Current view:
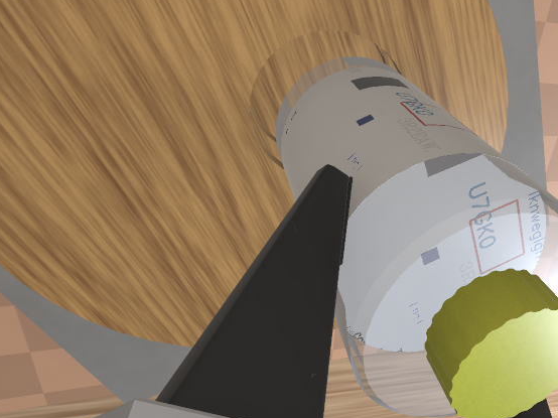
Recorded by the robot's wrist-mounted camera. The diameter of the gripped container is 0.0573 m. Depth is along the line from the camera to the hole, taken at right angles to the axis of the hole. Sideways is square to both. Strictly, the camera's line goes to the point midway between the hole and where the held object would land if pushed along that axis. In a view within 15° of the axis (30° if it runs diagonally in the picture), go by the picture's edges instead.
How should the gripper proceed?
Swing the gripped container's rear end 2° left, pivoting on its leading end. Move the gripped container 3 mm left and 8 mm to the near side. Then slide it straight in.

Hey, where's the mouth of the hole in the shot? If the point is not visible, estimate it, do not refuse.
(333, 112)

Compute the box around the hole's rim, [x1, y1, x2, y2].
[249, 30, 407, 181]

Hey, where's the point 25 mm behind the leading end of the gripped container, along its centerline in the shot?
(369, 156)

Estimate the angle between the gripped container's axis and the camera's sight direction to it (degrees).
25

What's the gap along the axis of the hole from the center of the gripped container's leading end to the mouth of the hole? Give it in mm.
5 mm

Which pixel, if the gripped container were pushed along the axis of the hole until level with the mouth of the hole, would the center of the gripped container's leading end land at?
(348, 125)

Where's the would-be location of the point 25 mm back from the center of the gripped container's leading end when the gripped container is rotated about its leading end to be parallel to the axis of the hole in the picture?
(367, 158)

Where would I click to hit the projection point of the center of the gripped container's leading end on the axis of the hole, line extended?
(336, 117)

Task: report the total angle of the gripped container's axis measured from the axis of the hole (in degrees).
2

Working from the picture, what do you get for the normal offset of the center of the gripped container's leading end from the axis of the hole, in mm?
8
